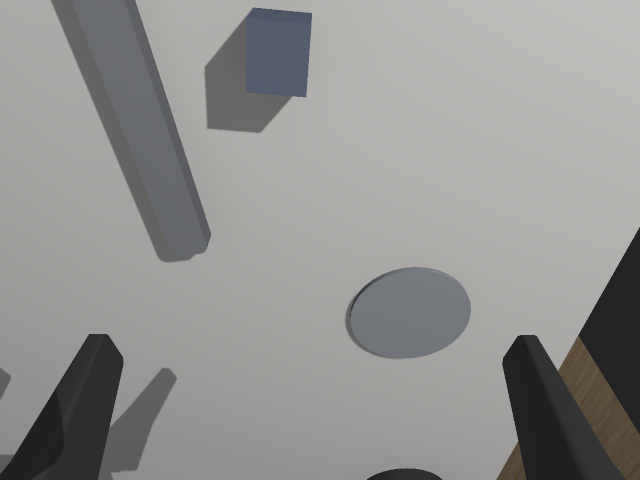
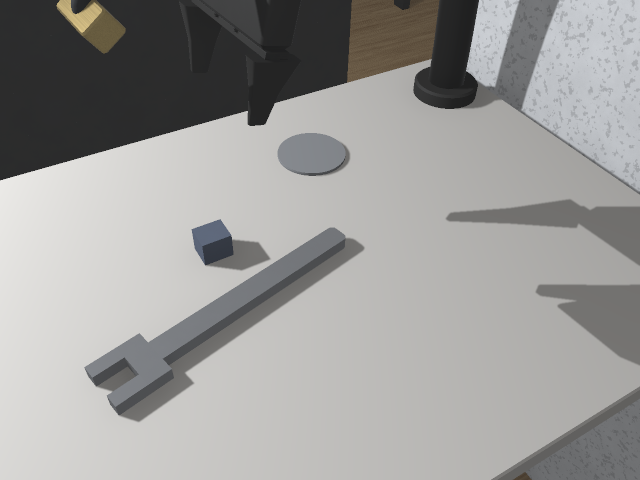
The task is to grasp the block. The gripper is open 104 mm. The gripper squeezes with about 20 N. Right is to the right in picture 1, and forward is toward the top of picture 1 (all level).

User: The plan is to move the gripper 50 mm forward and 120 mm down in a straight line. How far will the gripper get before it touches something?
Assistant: All the way
